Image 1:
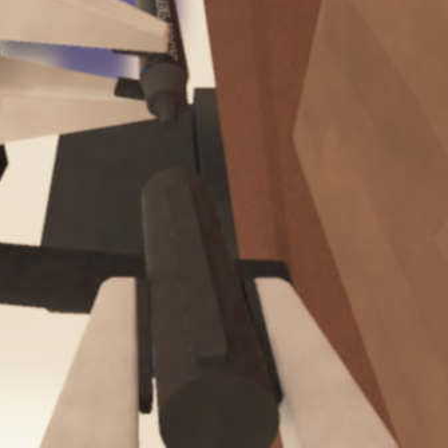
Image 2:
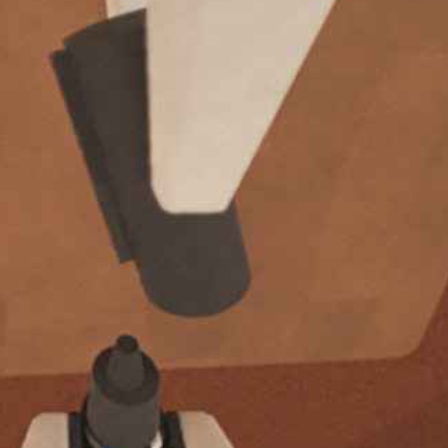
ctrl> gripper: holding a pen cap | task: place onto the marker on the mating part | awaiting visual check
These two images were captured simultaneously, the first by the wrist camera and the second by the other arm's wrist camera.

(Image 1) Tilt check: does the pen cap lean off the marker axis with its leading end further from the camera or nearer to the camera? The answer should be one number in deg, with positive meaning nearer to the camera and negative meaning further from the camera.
-18
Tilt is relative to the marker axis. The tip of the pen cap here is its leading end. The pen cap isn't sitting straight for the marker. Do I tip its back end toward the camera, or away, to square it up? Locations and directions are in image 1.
Away
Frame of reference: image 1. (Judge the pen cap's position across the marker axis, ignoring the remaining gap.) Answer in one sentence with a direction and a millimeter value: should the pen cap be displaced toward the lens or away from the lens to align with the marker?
It should be displaced 10.1 mm toward the lens.
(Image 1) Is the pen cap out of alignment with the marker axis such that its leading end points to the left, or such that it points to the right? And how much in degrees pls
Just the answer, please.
Left, 3°
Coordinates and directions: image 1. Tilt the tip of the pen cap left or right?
Right
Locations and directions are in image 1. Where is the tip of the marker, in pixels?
[169, 124]
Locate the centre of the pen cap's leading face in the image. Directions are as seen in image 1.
[176, 197]
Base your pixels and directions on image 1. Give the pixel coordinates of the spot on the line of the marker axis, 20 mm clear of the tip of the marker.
[178, 202]
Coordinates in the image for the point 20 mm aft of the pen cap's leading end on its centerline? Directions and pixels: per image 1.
[191, 275]
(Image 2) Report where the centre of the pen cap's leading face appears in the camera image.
[194, 276]
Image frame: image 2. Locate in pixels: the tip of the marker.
[127, 343]
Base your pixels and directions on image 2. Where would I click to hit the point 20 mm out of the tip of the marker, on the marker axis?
[133, 240]
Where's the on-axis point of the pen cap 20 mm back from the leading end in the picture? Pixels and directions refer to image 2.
[163, 165]
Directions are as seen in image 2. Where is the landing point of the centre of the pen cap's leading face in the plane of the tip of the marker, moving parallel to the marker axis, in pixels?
[186, 339]
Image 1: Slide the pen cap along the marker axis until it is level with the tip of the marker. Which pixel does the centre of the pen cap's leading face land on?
[171, 150]
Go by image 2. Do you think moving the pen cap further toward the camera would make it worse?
No
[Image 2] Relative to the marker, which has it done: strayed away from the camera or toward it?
away
